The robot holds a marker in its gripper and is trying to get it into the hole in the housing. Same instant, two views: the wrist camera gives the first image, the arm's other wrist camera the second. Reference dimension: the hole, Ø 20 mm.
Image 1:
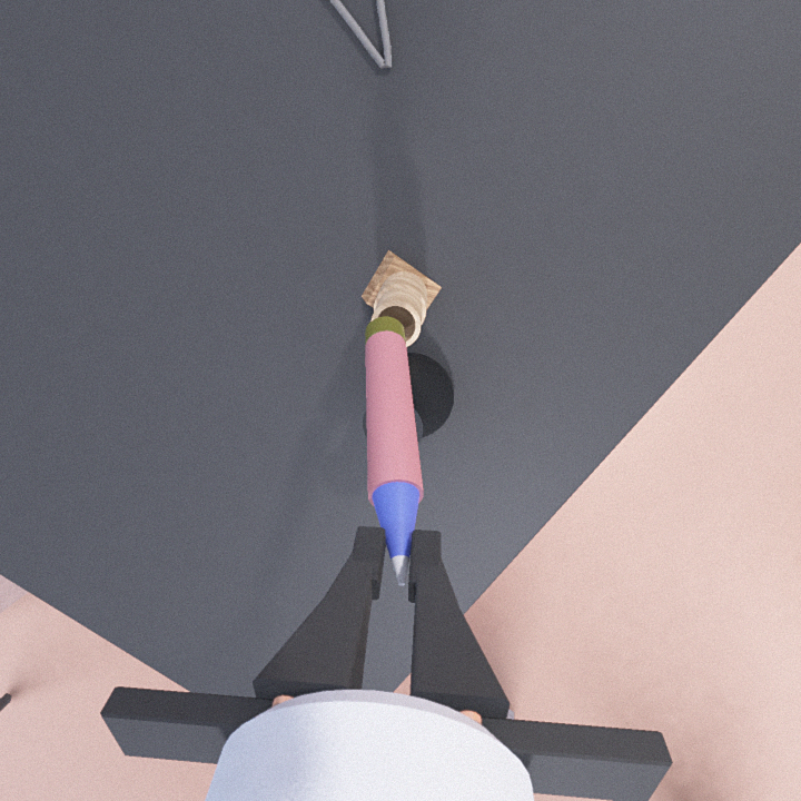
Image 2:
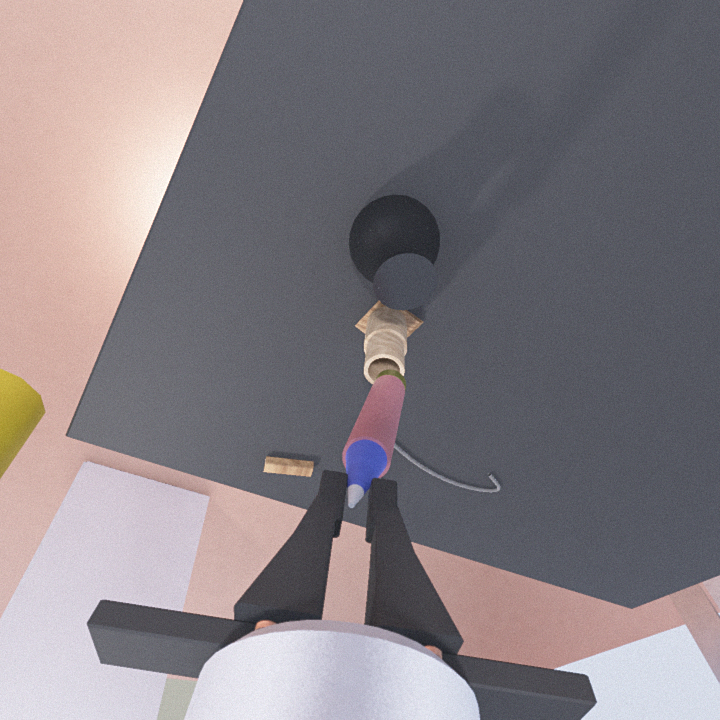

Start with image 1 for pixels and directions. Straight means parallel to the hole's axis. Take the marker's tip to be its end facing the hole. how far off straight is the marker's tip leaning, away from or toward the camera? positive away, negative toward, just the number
-15°
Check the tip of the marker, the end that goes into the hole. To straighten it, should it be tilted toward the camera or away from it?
Away from it
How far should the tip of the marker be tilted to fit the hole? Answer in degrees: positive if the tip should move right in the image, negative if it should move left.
+12°
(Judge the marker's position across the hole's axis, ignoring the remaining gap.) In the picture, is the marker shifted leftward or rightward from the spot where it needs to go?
It's shifted leftward.
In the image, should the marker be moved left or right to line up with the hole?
Right
